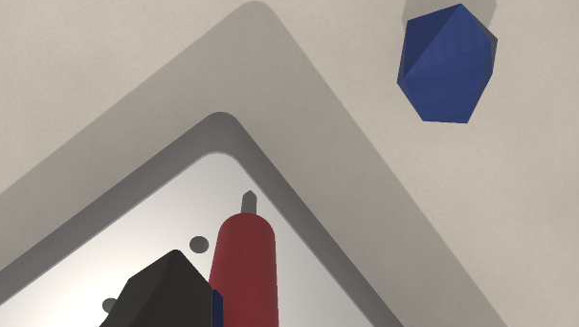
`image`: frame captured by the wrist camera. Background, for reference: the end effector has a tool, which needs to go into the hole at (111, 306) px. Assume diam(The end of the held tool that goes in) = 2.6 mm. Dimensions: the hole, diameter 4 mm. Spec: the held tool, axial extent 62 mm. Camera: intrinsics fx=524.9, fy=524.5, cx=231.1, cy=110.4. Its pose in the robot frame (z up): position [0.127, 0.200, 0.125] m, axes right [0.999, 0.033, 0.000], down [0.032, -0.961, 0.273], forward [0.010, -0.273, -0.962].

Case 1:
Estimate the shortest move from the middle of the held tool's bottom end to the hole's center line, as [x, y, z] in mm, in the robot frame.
[-28.0, -30.6, 0.0]
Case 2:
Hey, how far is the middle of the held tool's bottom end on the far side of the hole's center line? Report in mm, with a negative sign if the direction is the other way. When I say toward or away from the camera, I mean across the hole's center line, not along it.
-34.7
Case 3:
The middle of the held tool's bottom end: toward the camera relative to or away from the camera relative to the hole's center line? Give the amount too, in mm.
toward, 34.7 mm
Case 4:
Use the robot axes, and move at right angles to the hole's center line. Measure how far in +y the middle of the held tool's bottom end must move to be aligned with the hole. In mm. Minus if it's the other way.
-30.6
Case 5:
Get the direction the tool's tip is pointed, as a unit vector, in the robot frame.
[0.07, -0.07, -1.00]
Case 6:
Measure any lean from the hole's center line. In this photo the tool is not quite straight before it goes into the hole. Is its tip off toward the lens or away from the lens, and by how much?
Away from the lens, 4°
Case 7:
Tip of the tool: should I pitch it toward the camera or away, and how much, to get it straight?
Toward, 4°
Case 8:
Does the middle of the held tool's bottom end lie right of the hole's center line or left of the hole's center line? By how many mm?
right, 22.7 mm
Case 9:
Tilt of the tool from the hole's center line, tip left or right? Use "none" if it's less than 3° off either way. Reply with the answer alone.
right
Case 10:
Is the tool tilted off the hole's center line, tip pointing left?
no
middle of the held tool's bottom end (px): (250, 191)
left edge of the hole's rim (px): (102, 304)
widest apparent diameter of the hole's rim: 19 px
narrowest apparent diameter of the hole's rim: 16 px
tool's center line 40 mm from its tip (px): (240, 317)
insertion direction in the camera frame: [0.00, -0.27, 0.96]
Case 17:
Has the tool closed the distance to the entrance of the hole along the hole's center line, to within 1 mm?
no
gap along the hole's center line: 6.6 mm
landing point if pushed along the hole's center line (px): (249, 176)
